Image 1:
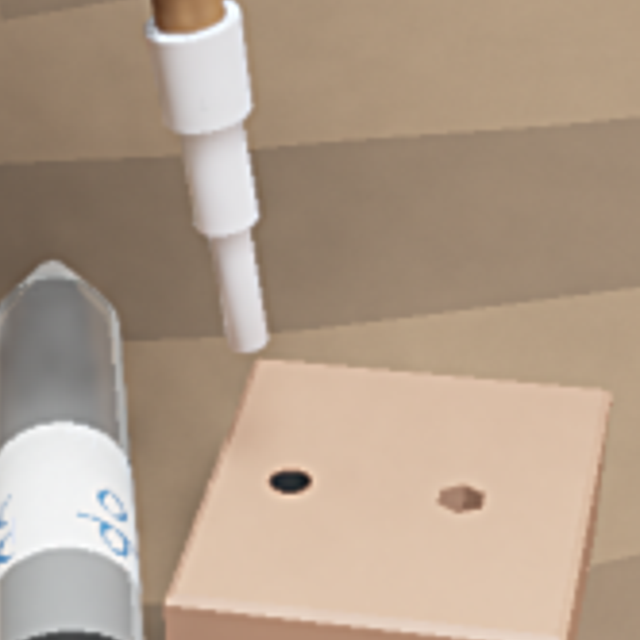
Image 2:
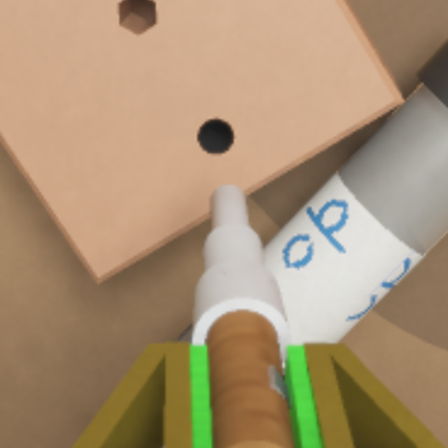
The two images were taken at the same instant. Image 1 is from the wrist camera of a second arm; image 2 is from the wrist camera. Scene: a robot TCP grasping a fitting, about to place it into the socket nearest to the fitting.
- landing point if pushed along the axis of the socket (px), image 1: [248, 475]
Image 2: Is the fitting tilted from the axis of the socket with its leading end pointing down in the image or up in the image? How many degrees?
7.8° up
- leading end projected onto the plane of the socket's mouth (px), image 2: [233, 168]
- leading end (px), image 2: [228, 200]
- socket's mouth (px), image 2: [215, 136]
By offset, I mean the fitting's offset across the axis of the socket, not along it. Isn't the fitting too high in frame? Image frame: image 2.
No
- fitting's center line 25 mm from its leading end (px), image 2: [236, 287]
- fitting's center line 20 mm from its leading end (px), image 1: [219, 178]
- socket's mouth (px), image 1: [290, 481]
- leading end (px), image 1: [248, 343]
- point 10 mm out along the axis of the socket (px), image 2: [212, 152]
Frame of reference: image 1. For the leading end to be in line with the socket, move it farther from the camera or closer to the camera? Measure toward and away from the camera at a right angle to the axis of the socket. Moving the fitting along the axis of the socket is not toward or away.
closer
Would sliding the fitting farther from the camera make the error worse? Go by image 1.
Yes
